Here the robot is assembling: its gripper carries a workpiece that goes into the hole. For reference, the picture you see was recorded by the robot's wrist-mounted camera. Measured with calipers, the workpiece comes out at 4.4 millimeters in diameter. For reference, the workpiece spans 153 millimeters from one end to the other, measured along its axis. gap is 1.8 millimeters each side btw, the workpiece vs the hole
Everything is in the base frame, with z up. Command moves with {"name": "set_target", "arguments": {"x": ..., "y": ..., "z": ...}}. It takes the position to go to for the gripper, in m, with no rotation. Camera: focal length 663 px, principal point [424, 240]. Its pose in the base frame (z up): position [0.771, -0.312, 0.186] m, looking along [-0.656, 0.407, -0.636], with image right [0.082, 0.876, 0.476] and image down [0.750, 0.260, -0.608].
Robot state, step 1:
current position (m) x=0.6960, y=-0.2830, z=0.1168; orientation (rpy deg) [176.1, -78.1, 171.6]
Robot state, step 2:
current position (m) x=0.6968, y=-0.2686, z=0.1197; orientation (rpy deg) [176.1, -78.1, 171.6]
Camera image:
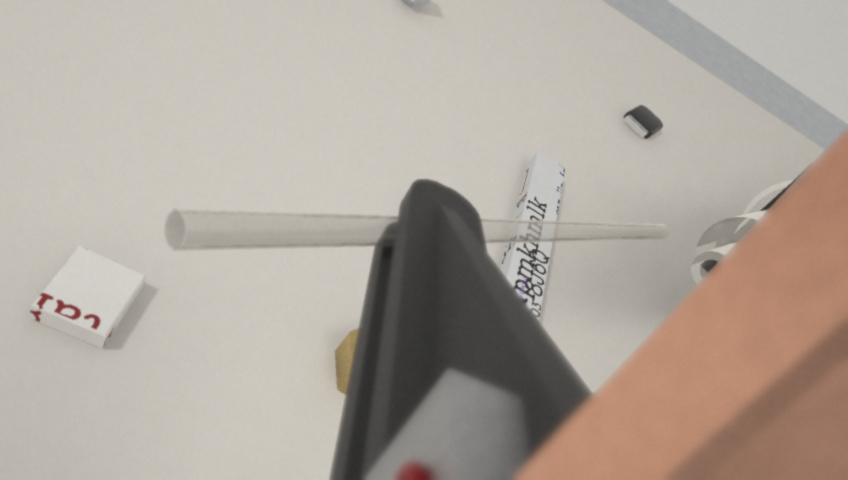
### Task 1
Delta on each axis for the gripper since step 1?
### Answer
x=0.0008, y=0.0144, z=0.0029
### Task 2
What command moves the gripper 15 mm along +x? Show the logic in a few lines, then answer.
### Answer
Now at x=0.6968, y=-0.2686, z=0.1197
Move by x=0.0150, y=0.0000, z=0.0000
x: 0.6968 + 0.0150 = 0.7118
y: -0.2686 + 0.0000 = -0.2686
z: 0.1197 + 0.0000 = 0.1197
Final answer: {"name": "set_target", "arguments": {"x": 0.7118, "y": -0.2686, "z": 0.1197}}
